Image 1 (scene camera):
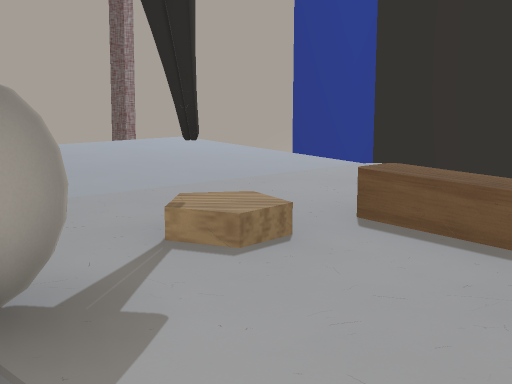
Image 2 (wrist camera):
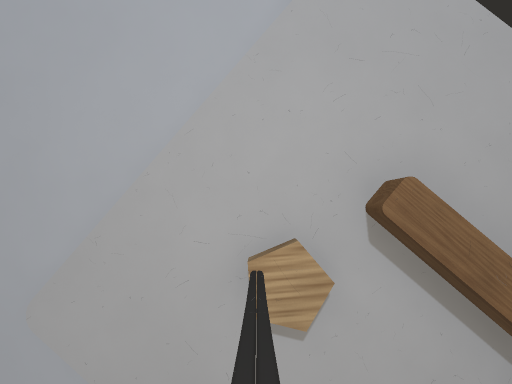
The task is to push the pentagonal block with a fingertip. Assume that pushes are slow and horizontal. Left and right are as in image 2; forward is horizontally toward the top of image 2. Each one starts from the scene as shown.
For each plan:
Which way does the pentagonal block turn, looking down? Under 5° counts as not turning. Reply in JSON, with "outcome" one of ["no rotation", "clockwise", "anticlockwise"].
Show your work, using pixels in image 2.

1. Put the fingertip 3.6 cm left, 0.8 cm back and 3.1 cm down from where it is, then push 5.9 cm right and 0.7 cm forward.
Center of mass: (286, 283)
Path: (200, 273) to (294, 262)
Looking along the push, its line passes 1.3 cm left of the center of mass.
Pushing on the left turns it clockwise.
Answer: {"outcome": "clockwise"}

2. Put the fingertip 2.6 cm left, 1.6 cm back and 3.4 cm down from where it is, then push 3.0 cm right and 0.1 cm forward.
Center of mass: (286, 283)
Path: (216, 284) to (262, 283)
The line of the push goes through the center of mass.
That leaves almost no lever to turn it.
Answer: {"outcome": "no rotation"}

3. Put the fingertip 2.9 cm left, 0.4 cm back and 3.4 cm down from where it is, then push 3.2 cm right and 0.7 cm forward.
Center of mass: (286, 283)
Path: (211, 265) to (260, 254)
Looking along the push, its line passes 2.1 cm left of the center of mass.
Pushing on the left turns it clockwise.
Answer: {"outcome": "clockwise"}

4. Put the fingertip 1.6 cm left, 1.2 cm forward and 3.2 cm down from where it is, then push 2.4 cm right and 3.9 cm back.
Center of mass: (286, 283)
Path: (231, 241) to (269, 303)
Looking along the push, its line passes 1.6 cm right of the center of mass.
Pushing on the right turns it counterclockwise.
Answer: {"outcome": "anticlockwise"}

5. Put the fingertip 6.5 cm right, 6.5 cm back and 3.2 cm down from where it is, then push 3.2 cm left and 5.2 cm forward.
Center of mass: (286, 283)
Path: (361, 367) to (308, 281)
Looking along the push, its line passes 1.3 cm right of the center of mass.
Pushing on the right turns it counterclockwise.
Answer: {"outcome": "anticlockwise"}

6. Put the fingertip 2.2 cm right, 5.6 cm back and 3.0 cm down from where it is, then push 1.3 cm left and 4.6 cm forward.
Center of mass: (286, 283)
Path: (292, 354) to (270, 277)
Looking along the push, its line passes 0.9 cm left of the center of mass.
Pushing on the left turns it clockwise.
Answer: {"outcome": "clockwise"}

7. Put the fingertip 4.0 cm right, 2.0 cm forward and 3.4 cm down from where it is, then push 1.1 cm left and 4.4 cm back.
Center of mass: (286, 283)
Path: (318, 227) to (302, 298)
Looking along the push, its line passes 1.3 cm left of the center of mass.
Pushing on the left turns it clockwise.
Answer: {"outcome": "clockwise"}

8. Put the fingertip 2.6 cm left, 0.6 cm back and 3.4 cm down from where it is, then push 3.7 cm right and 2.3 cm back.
Center of mass: (286, 283)
Path: (216, 269) to (274, 305)
Looking along the push, its line passes 1.6 cm right of the center of mass.
Pushing on the right turns it counterclockwise.
Answer: {"outcome": "anticlockwise"}
